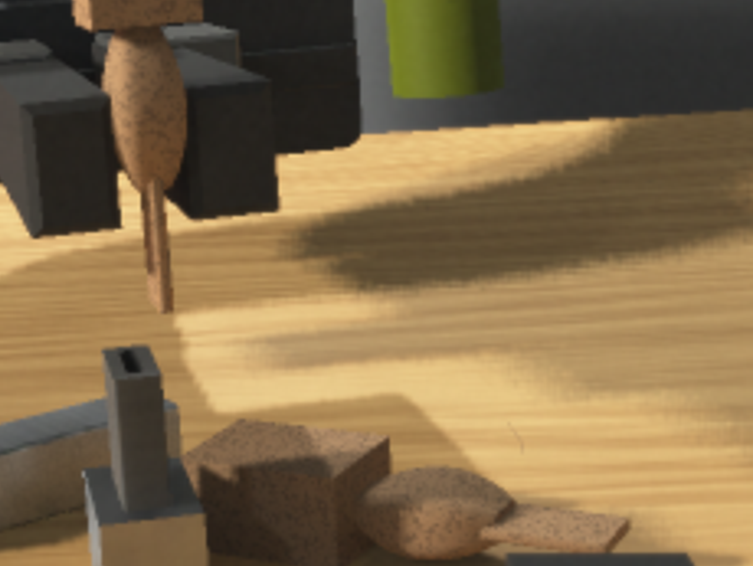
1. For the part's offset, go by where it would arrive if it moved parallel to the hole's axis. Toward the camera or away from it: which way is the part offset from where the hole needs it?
Toward

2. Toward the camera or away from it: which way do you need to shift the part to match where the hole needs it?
Away

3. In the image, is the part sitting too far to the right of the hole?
Yes
